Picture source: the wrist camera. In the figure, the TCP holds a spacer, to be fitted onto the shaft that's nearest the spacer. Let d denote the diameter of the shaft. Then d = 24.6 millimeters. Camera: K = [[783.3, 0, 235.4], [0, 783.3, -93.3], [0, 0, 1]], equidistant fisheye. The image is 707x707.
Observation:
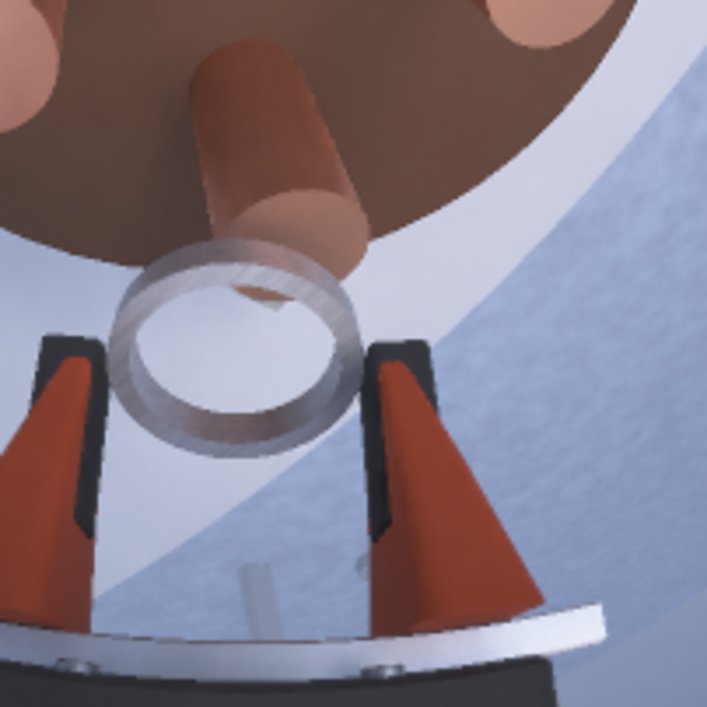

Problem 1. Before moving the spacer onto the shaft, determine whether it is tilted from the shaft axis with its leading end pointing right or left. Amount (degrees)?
Right, 6°

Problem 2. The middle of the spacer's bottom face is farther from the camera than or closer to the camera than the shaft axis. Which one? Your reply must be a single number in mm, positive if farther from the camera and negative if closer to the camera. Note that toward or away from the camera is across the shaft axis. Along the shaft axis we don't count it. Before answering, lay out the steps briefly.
Leading end at (235, 341), shaft at (295, 249)
Gap along the axis ≈ 8.4 mm
Pushed straight on, it lands at (228, 303)
Its miss has a component of 38.0 px farther from the camera
Scale that way ≈ 4.17 px/mm
Offset = 38.0 / 4.17 = 9.1 mm
Answer: 9.1

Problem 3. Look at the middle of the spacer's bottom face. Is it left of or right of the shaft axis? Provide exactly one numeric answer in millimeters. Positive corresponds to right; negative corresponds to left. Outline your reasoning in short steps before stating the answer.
Leading end at (235, 341), shaft at (295, 249)
Gap along the axis ≈ 8.4 mm
Pushed straight on, it lands at (228, 303)
Its miss has a component of 77.6 px left
Scale that way ≈ 6.24 px/mm
Offset = 77.6 / 6.24 = 12.4 mm
Answer: -12.4

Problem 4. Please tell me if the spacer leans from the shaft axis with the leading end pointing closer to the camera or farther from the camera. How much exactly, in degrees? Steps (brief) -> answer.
If it were straight, the spacer would be seen about 50° from end-on
It's seen about 35° from end-on
Its back end leans 50 - 35 = 15° closer to the camera, so its leading end points farther from the camera
Answer: Farther, 15°

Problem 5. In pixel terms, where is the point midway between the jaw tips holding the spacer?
(235, 362)

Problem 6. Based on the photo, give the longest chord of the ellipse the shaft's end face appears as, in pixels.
155 px

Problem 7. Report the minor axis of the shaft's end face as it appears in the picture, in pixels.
107 px

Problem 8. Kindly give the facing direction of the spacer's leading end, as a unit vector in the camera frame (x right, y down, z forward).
[0.02, -0.06, 1.00]
